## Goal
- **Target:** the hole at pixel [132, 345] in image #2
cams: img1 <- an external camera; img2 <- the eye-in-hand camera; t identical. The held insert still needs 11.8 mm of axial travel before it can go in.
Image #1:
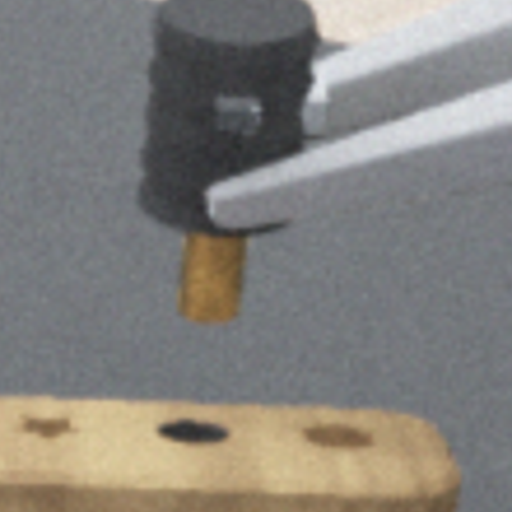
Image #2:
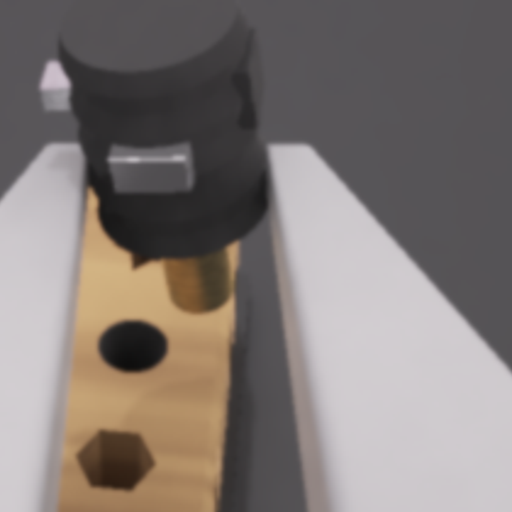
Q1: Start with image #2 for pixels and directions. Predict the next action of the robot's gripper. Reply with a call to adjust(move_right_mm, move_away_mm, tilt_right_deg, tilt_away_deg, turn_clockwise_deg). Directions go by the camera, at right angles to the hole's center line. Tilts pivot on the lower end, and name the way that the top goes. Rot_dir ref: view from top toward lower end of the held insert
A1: adjust(-7.7, 2.2, 9, -2, 0)
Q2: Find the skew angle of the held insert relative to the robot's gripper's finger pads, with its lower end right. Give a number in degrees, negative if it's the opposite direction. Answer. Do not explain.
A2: 9
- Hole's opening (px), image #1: (193, 432)
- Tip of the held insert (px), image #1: (208, 310)
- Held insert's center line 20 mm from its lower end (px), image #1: (224, 150)
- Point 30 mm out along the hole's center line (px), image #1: (217, 176)
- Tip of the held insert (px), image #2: (201, 291)
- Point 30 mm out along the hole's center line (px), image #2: (130, 154)
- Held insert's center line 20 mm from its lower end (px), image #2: (174, 153)
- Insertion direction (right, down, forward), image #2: [0.05, 0.75, 0.66]
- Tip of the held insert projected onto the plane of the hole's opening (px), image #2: (199, 361)
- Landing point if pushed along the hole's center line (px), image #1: (199, 409)
